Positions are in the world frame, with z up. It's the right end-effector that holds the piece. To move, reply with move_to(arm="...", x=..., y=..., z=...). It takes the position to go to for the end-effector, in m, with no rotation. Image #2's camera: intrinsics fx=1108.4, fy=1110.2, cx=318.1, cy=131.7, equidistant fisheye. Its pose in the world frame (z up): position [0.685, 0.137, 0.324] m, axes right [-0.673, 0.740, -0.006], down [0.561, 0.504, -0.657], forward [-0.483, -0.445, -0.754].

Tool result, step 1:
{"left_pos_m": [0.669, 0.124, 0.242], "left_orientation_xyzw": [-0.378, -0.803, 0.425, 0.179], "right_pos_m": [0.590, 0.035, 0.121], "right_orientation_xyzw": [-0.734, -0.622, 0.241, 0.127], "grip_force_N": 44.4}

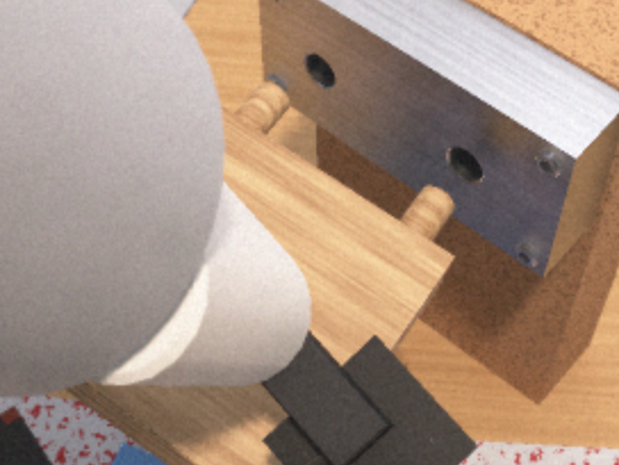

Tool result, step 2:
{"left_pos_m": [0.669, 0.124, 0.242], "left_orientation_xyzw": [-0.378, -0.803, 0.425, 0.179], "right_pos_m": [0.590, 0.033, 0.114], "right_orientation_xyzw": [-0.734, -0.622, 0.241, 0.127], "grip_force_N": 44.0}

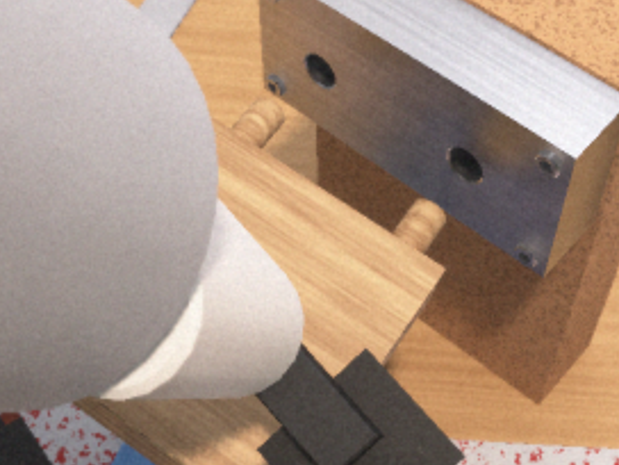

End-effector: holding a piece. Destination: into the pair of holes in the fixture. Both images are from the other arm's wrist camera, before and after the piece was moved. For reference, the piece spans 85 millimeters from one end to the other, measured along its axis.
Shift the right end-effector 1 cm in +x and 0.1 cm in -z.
move_to(arm="right", x=0.600, y=0.033, z=0.113)
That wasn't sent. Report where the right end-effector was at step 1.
[0.590, 0.035, 0.121]
